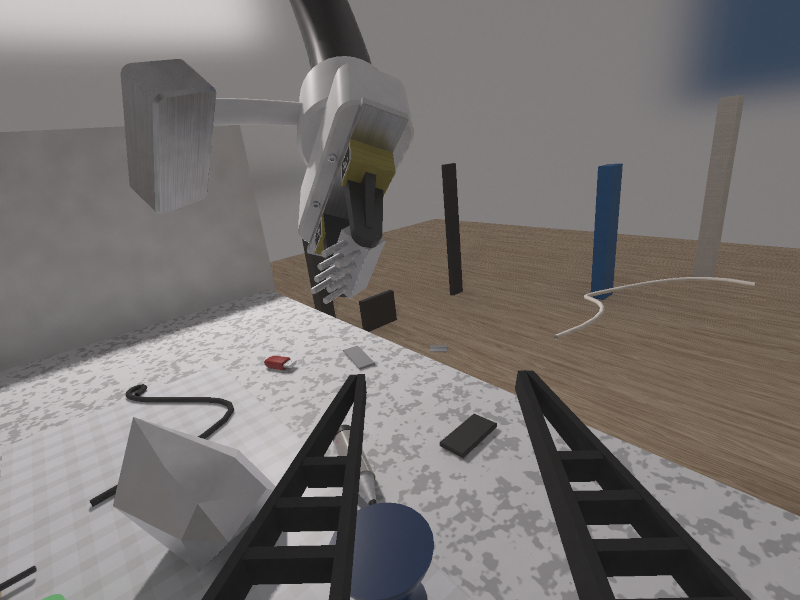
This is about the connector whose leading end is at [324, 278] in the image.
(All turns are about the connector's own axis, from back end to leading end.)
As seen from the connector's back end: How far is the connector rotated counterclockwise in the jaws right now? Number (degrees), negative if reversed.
-7
